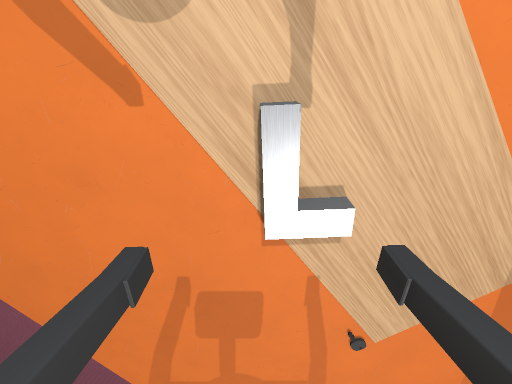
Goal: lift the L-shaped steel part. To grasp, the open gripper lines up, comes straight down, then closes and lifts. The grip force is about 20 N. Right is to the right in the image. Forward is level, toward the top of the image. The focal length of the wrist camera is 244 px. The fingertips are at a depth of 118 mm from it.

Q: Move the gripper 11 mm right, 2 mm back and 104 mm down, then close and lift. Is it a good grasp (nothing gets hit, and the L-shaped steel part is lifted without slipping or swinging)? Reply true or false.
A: true
